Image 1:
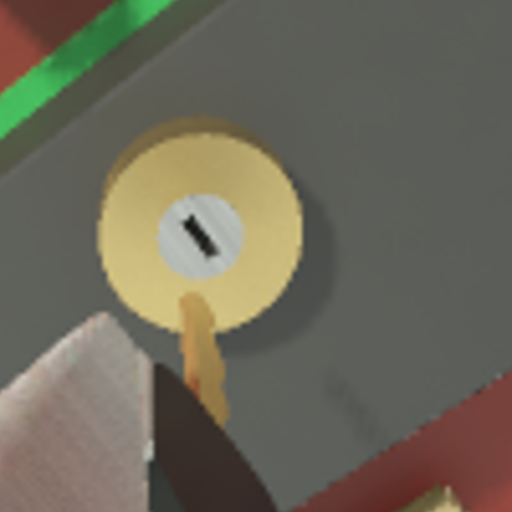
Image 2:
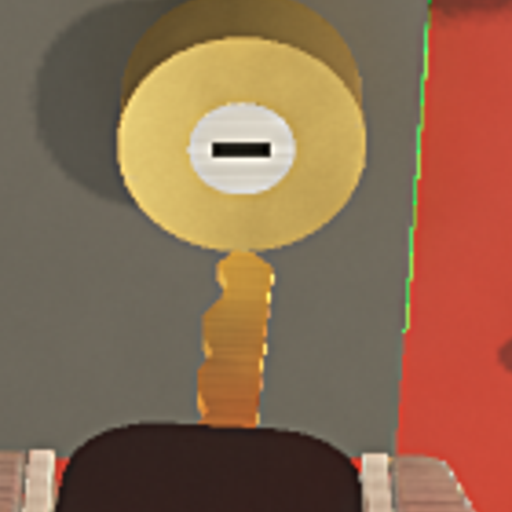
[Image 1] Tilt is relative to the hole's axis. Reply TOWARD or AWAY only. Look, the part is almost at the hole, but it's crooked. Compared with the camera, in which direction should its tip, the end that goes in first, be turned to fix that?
AWAY
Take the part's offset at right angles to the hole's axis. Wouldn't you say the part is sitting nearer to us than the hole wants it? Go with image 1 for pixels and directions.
No
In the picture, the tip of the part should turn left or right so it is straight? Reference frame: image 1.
left
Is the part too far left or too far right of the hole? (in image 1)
left
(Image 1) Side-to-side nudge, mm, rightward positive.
2 mm
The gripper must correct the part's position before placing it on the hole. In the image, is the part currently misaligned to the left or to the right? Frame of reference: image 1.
To the left
